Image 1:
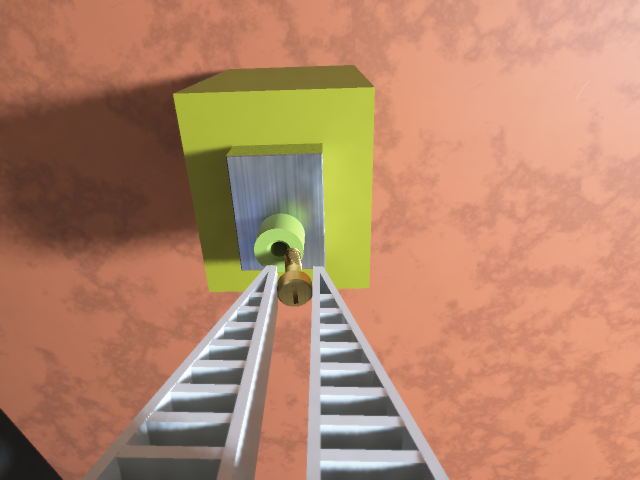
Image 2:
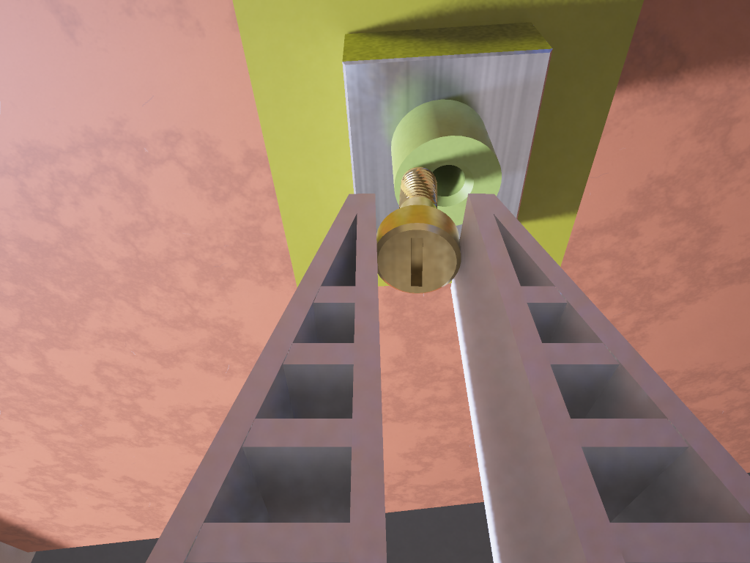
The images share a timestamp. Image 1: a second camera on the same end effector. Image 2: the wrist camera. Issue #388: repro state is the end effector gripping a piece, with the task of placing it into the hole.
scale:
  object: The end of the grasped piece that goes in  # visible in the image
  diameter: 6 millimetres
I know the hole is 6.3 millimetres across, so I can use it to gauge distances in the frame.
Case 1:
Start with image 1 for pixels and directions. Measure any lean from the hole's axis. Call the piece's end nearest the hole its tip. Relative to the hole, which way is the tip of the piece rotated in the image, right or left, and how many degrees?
Left, 6.5 degrees

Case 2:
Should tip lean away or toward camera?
away

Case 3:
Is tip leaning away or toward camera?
toward

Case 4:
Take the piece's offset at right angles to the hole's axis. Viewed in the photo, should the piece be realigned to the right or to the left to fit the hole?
Left

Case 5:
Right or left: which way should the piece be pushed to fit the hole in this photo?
It should be pushed to the left.

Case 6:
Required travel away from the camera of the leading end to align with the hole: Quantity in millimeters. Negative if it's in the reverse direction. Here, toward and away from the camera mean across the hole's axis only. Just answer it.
-0.2
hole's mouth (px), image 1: [278, 250]
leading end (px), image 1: [292, 254]
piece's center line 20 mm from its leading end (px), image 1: [294, 289]
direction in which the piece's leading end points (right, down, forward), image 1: [-0.10, -0.54, 0.84]
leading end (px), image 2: [418, 182]
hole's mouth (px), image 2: [447, 185]
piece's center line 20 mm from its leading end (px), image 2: [417, 251]
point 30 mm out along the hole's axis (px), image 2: [477, 320]
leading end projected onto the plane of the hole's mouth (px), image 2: [418, 180]
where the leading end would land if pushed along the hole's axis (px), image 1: [292, 253]
